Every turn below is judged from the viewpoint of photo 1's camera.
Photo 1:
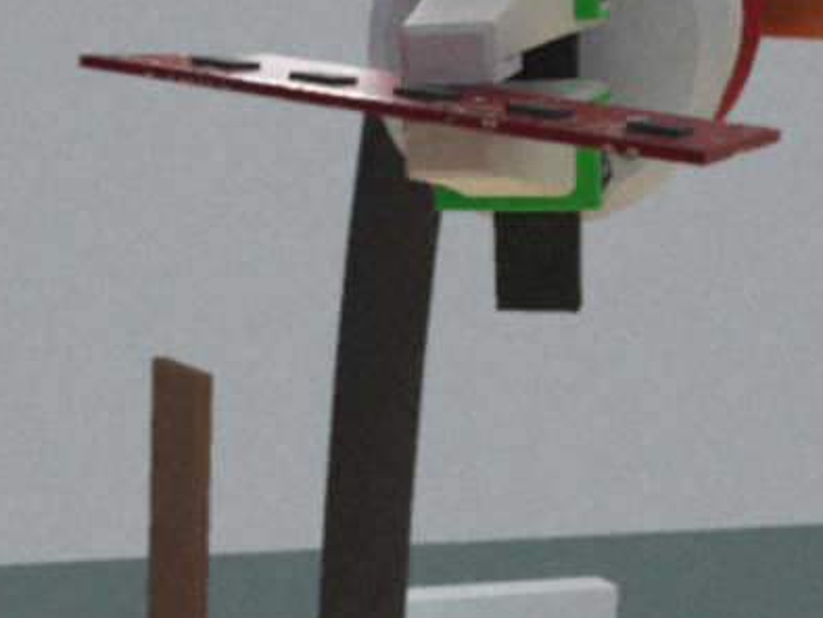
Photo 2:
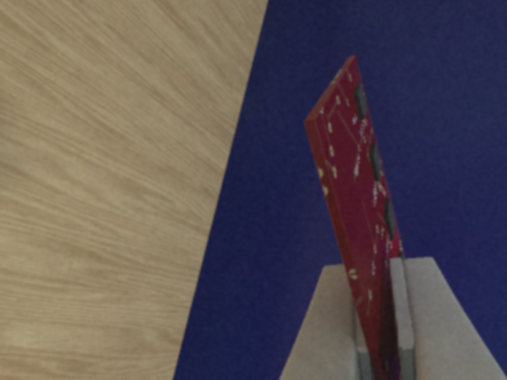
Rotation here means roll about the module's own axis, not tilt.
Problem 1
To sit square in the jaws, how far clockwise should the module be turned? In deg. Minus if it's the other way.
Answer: -9
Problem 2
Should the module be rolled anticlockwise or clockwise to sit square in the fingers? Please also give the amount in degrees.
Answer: anticlockwise, 9 deg
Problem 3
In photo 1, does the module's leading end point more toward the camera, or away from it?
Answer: toward
